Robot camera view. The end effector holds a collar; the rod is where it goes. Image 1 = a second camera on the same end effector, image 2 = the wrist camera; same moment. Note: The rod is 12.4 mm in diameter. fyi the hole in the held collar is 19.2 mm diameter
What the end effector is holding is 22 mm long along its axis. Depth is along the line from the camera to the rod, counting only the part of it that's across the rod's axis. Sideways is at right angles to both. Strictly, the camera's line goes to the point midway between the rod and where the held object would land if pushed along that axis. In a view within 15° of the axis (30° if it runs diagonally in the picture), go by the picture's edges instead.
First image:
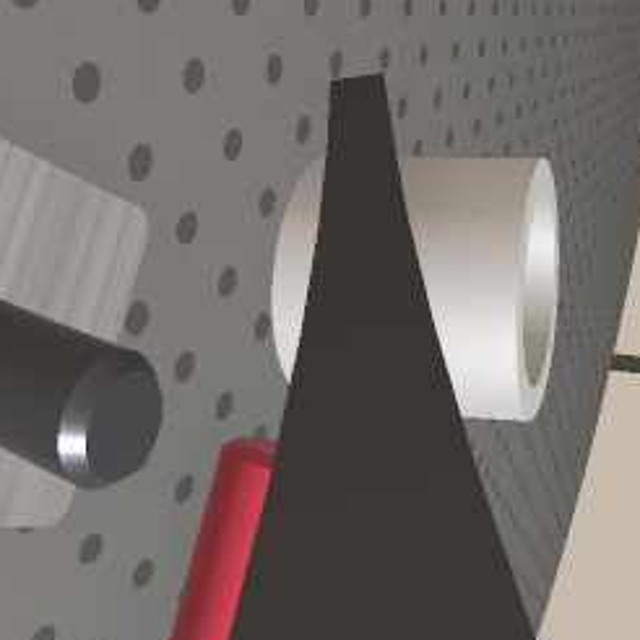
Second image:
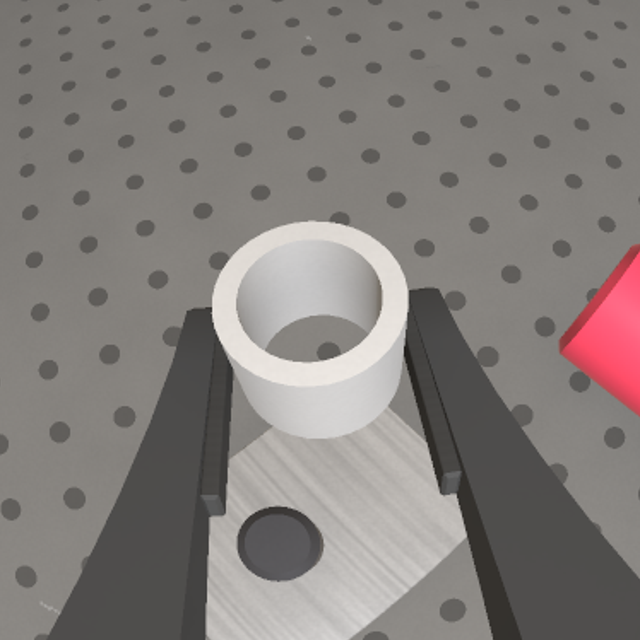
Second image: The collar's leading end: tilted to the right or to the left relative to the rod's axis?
Right
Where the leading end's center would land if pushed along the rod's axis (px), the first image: (309, 273)
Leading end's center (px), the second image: (320, 365)

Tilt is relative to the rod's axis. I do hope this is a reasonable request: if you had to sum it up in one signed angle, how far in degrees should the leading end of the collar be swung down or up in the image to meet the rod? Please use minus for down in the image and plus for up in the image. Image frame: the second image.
+7°

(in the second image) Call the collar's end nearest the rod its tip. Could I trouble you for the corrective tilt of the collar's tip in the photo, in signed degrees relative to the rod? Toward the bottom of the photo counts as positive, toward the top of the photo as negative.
-7°
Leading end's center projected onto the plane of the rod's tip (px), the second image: (320, 368)
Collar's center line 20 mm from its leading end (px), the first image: (520, 288)
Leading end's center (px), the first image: (324, 276)
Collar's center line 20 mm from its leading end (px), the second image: (310, 304)
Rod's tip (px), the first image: (126, 426)

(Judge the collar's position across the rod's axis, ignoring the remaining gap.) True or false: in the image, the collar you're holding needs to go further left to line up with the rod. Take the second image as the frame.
True

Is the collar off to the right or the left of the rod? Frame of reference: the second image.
It's off to the right.

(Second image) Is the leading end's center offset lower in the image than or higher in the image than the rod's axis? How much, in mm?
Higher, 29.3 mm
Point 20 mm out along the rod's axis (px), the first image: (362, 506)
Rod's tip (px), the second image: (277, 543)
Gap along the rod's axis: 1.7 mm
